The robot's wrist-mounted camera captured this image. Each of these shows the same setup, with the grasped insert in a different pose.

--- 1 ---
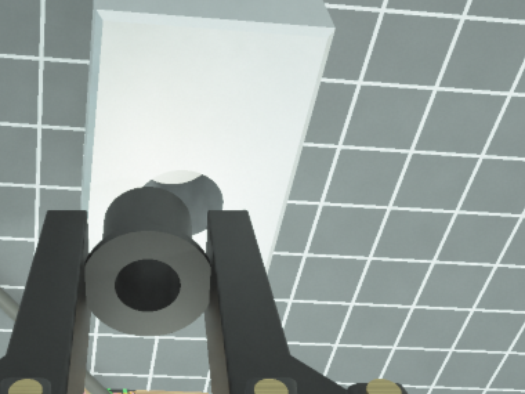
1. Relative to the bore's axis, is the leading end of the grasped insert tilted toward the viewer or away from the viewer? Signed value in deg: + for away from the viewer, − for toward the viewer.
8
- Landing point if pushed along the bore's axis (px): [146, 203]
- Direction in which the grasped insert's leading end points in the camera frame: [0.00, -0.52, 0.86]

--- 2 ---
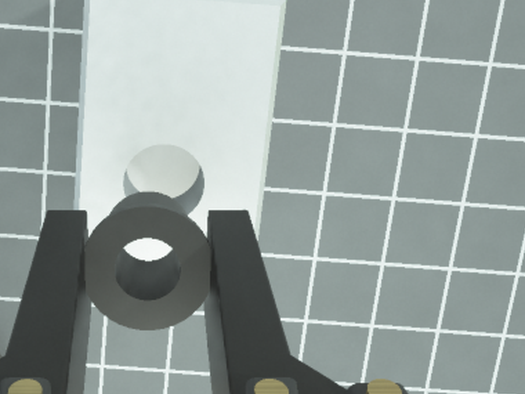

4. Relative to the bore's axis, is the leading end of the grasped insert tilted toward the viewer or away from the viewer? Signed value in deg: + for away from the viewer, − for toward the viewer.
0
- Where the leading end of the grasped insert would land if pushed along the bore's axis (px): [148, 203]
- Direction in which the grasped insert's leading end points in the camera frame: [0.01, -0.28, 0.96]

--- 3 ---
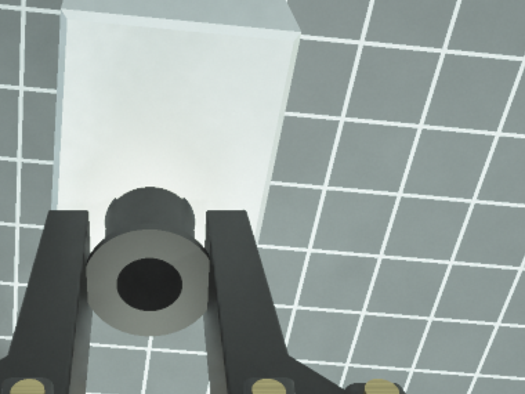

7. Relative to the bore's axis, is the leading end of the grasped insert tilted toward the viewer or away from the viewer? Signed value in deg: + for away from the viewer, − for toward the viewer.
0
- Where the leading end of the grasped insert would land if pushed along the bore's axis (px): [149, 222]
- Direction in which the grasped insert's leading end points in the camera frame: [0.01, -0.51, 0.86]

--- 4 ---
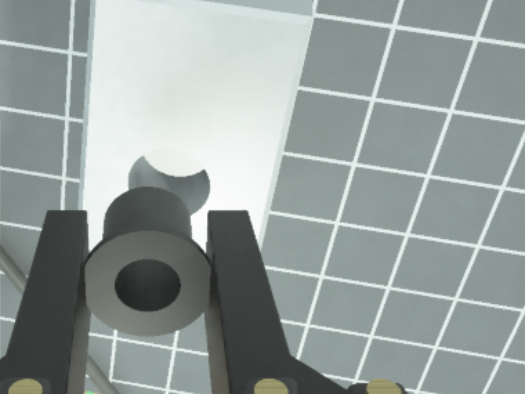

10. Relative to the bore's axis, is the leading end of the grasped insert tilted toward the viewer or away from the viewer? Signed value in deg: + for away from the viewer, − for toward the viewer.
4
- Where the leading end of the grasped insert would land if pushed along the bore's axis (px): [158, 178]
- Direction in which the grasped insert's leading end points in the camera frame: [0.00, -0.52, 0.86]

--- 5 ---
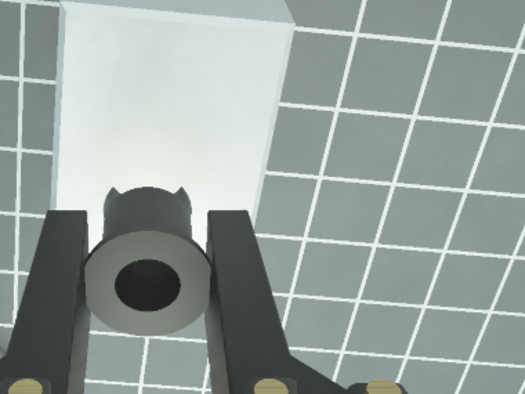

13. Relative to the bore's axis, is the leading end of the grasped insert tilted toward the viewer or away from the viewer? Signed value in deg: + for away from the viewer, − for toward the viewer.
0
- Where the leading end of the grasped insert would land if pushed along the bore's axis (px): [147, 211]
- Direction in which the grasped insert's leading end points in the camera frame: [0.00, -0.52, 0.86]

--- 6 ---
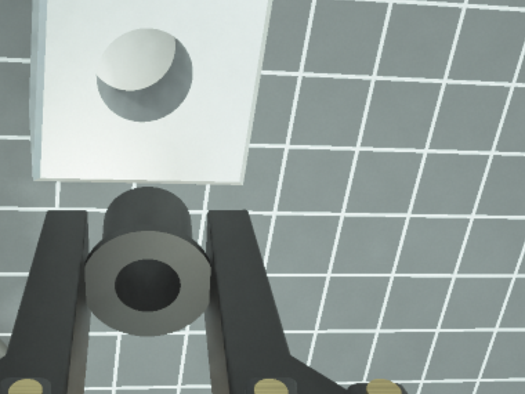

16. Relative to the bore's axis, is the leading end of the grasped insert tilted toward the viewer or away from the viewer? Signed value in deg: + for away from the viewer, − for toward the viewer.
-2
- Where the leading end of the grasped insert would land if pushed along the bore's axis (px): [145, 217]
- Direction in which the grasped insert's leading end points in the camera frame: [0.00, -0.52, 0.86]

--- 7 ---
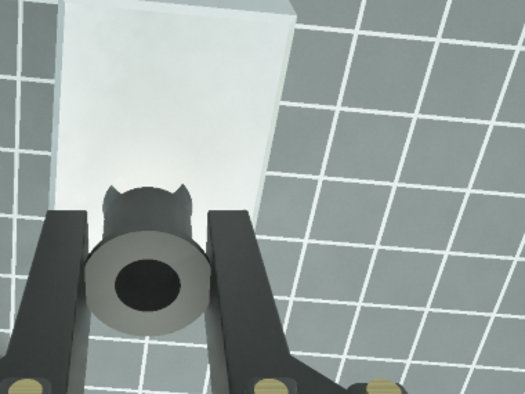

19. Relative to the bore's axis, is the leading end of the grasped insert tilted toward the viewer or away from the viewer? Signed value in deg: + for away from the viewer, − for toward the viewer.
-1
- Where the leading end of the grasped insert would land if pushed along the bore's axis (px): [147, 216]
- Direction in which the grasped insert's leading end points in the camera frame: [0.00, -0.52, 0.86]

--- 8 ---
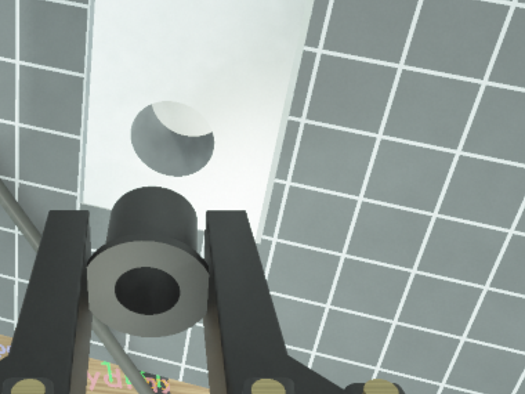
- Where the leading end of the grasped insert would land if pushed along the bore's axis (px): [173, 174]
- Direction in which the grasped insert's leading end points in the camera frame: [0.07, -0.60, 0.80]
